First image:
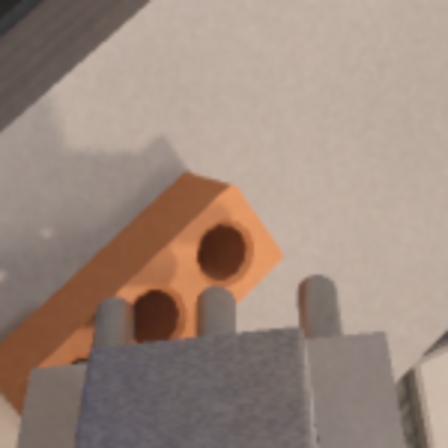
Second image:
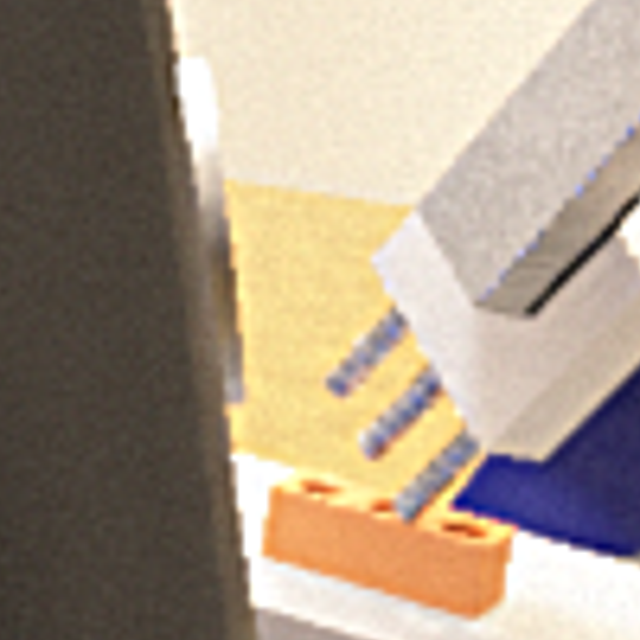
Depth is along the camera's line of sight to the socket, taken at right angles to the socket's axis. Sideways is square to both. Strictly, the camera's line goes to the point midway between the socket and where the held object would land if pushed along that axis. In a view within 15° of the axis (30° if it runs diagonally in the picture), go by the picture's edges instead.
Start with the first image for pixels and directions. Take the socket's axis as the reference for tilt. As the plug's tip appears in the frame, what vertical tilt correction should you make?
Tip tilted down
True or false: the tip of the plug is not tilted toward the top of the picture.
False
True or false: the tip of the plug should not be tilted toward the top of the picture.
True
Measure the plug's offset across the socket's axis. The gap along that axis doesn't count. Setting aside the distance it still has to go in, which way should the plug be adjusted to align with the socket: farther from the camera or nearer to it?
Nearer
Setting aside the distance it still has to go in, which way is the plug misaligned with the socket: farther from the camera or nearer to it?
Farther
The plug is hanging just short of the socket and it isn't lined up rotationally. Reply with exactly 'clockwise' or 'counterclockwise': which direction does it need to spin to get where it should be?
counterclockwise
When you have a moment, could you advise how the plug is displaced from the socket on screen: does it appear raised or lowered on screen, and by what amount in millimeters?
Raised, 3.1 mm
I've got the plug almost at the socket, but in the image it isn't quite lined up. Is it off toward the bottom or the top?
top
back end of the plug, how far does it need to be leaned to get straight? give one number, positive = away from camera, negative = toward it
+20°
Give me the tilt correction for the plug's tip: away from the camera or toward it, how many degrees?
Toward the camera, 20°
